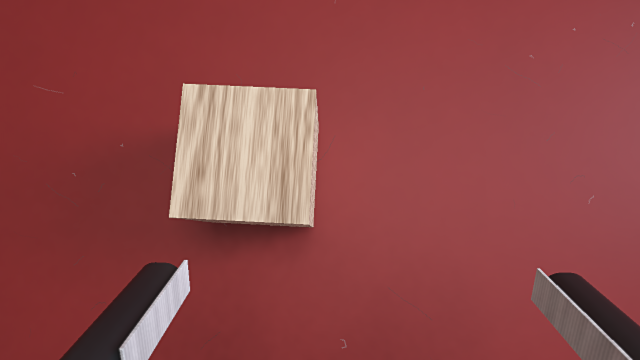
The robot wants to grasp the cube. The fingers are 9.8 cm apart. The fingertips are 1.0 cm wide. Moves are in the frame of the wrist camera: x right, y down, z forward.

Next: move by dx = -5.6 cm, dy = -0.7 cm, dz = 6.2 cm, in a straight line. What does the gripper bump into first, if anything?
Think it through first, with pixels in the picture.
Path of the gripper's tip: (359, 279) to (219, 229)
Height above the table: 10.9 cm to 5.0 cm
Nothing is in the way.
Answer: Nothing

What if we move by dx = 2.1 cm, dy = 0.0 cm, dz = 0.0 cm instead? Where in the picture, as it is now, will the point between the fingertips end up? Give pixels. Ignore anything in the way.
(433, 279)

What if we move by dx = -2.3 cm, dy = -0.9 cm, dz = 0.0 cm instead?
(279, 247)

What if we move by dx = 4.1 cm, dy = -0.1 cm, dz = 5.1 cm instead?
(445, 246)

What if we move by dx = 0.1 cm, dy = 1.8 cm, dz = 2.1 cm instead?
(356, 316)

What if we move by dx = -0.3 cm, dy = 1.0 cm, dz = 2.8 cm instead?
(344, 287)
